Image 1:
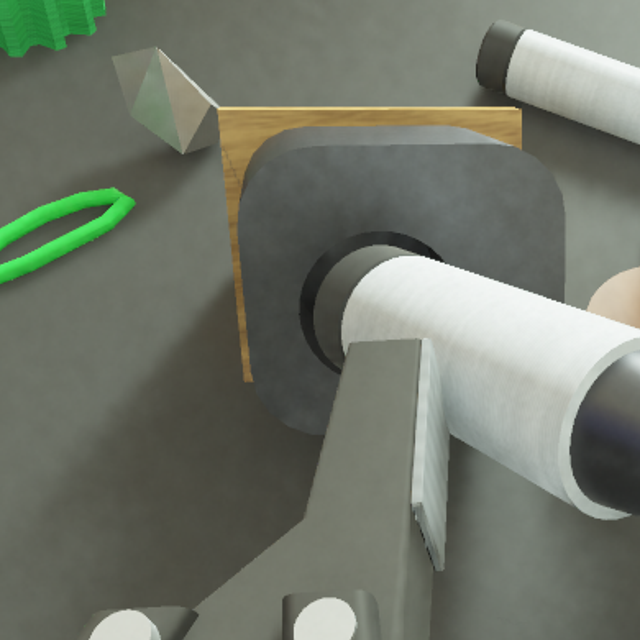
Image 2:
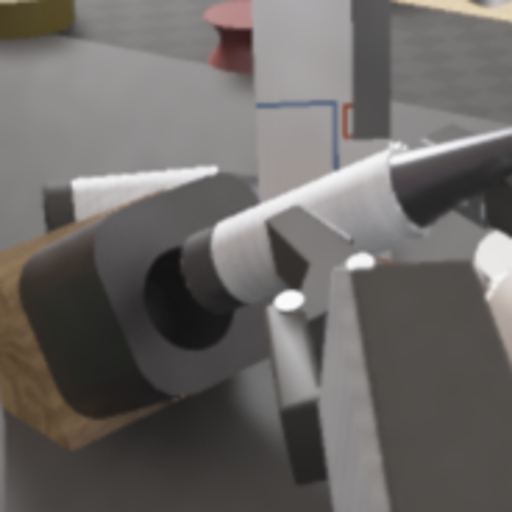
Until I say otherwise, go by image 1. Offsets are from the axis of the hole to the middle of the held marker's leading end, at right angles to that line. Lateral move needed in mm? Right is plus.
1.0 mm
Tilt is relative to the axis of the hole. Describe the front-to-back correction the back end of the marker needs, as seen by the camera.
Leaning toward the camera
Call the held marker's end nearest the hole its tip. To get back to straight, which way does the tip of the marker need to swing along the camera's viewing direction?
Away from the camera
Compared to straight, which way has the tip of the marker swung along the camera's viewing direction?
Toward the camera
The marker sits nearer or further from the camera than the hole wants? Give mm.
Nearer, 3.9 mm.
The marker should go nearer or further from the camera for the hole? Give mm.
Further, 3.9 mm.
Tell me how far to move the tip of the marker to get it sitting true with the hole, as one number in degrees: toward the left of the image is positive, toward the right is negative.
-20°
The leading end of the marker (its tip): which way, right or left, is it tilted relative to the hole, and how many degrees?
Left, 20°
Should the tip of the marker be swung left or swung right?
It should be swung right.
